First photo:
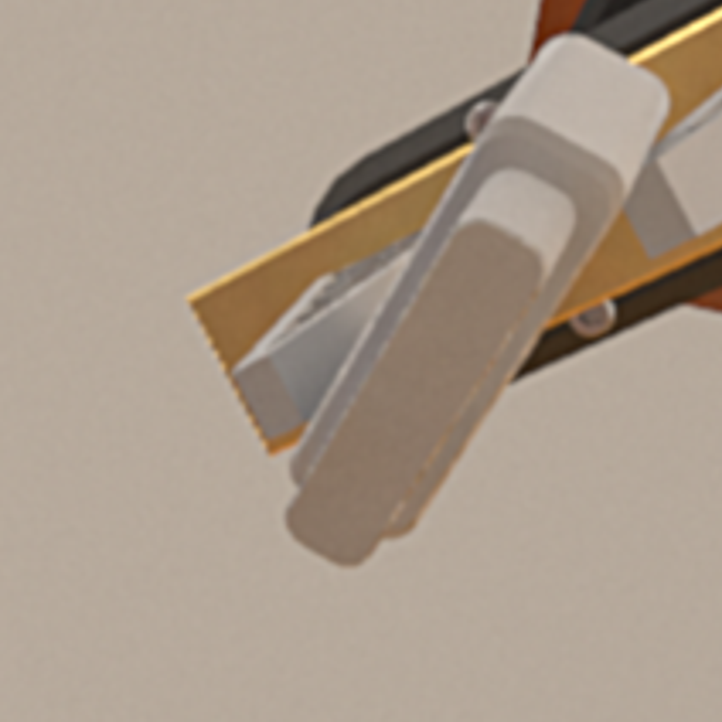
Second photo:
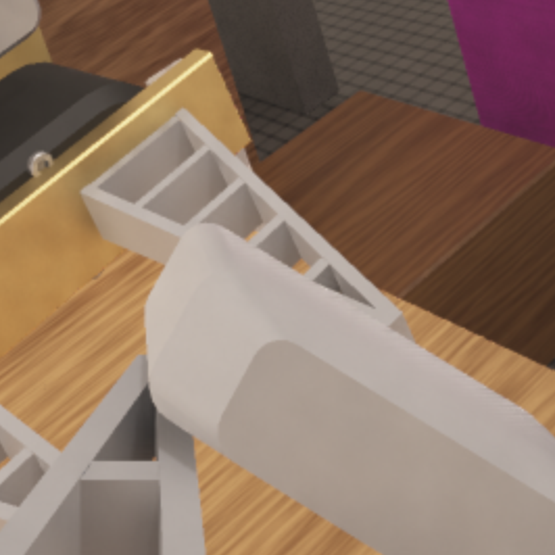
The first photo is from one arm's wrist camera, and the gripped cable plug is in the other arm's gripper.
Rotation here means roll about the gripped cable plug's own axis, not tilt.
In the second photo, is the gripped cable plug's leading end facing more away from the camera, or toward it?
Away

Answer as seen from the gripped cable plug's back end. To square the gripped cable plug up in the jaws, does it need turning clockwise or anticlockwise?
Anticlockwise
